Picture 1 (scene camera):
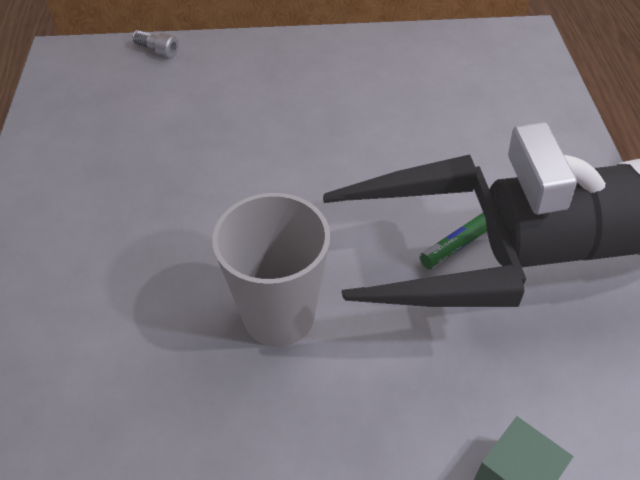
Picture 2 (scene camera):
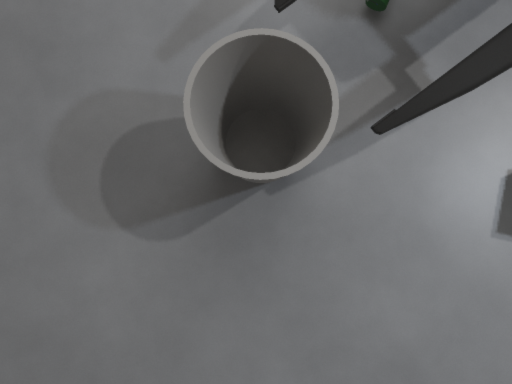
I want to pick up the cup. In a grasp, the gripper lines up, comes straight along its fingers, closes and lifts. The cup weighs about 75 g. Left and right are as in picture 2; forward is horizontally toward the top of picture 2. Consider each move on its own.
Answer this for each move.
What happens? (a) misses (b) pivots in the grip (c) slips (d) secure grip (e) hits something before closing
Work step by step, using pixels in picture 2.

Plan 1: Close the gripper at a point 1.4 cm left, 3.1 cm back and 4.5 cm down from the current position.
Open fingertips: [254, 89] and [334, 192]
Their height above the table: 4.2 cm
Way in: a finger hits the cup at [267, 78].
Answer: e

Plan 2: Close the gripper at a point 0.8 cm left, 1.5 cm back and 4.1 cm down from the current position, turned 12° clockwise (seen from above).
Open fingertips: [275, 57] and [332, 173]
Their height above the table: 4.5 cm
Way in: clear.
The fingers overlap it by 0.6 cm from their tips.
They meet a corner or a slope.
That's too steep for friction to hold.
Answer: c
